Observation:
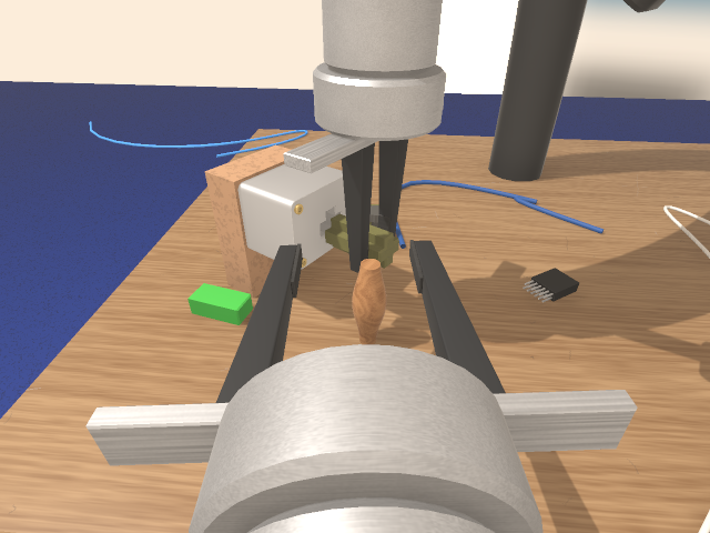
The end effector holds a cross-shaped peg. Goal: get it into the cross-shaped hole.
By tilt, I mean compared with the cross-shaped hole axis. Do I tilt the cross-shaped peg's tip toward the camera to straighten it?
Yes.
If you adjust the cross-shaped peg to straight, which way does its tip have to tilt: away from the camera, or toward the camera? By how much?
Toward the camera, 4 degrees
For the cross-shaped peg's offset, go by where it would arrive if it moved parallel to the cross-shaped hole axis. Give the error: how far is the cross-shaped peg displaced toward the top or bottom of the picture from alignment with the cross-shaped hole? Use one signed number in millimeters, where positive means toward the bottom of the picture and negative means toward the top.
+2.5 mm
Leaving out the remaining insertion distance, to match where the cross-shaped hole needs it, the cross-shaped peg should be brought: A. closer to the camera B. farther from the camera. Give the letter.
A
